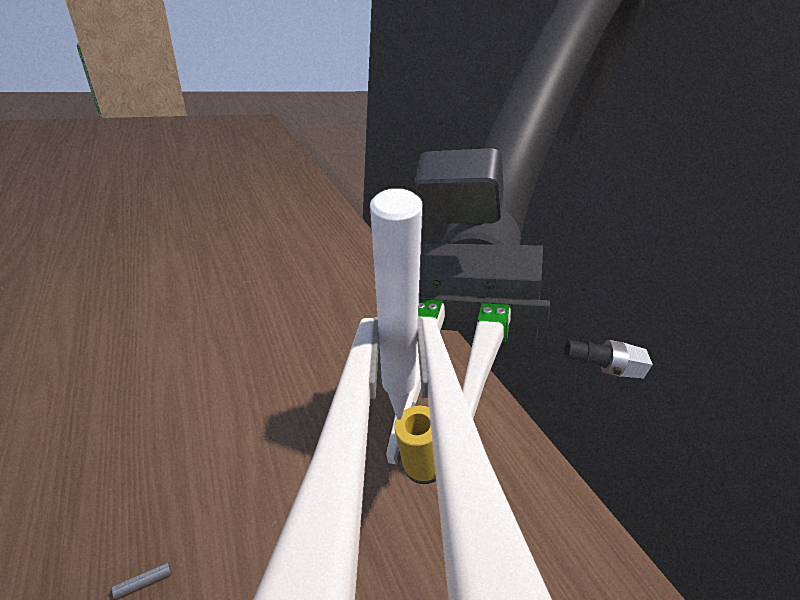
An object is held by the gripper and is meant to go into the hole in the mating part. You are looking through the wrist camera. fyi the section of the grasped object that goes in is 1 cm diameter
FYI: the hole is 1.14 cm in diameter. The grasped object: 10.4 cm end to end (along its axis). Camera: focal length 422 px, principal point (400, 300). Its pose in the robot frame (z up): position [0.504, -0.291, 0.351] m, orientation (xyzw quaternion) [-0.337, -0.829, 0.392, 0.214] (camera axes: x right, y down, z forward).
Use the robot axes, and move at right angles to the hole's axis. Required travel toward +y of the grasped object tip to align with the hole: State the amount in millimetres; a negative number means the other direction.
2
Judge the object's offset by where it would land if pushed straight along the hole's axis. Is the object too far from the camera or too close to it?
Too close to the camera, by 3 mm.
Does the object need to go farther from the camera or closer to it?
Farther from the camera, by 3 mm.
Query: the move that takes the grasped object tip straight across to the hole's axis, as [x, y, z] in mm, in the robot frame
[-7.6, 1.7, 1.5]
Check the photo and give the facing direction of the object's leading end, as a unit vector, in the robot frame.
[-0.19, -0.04, -0.98]
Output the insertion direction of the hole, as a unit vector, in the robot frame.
[-0.15, 0.18, -0.97]
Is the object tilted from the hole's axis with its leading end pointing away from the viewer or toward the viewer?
away
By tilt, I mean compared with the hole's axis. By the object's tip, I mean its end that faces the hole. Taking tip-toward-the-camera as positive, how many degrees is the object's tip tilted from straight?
-11 degrees
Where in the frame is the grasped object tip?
(399, 417)
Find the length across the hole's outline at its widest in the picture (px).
26 px
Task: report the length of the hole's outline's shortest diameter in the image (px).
22 px
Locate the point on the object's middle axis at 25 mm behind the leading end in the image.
(398, 384)
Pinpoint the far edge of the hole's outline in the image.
(415, 413)
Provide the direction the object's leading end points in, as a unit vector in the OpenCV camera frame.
[0.01, 0.69, 0.73]
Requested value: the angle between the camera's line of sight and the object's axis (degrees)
28°
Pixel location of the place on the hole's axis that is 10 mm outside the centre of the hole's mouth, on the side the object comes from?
(415, 409)
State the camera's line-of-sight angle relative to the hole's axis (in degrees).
37°
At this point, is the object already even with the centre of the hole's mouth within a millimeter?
no
